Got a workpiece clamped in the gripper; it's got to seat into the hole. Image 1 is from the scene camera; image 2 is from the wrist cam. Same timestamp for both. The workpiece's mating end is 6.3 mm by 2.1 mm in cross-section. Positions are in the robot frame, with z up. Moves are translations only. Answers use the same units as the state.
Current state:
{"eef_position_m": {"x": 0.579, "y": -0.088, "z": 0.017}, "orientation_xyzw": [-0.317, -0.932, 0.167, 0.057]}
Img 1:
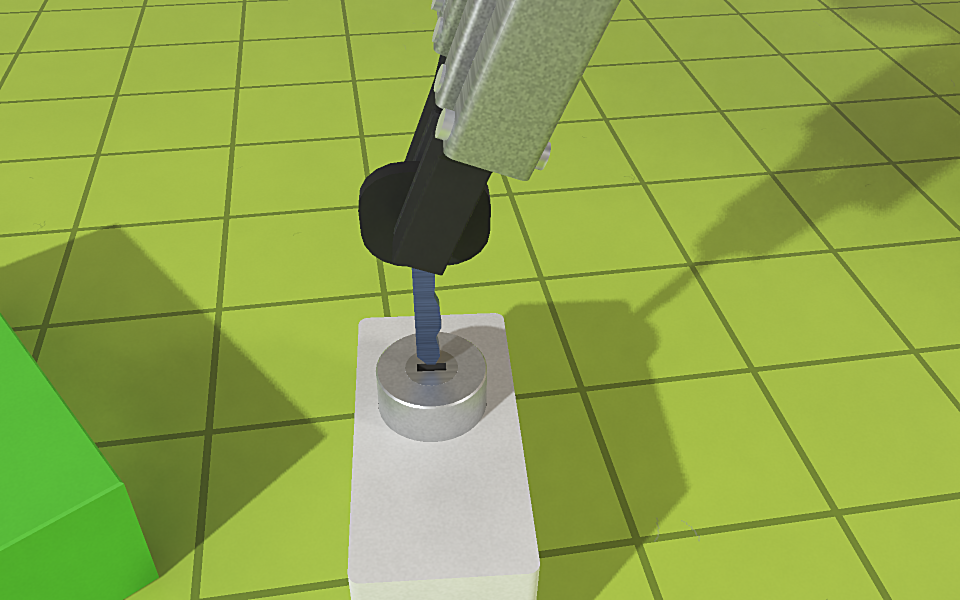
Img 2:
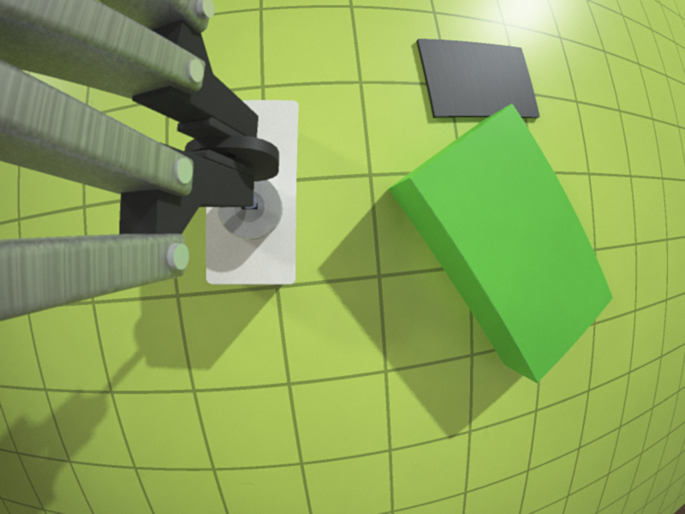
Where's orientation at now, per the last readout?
[-0.317, -0.932, 0.167, 0.057]
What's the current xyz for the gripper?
{"x": 0.579, "y": -0.088, "z": 0.017}
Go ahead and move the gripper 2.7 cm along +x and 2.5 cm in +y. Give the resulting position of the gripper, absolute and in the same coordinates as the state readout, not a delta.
{"x": 0.606, "y": -0.063, "z": 0.017}
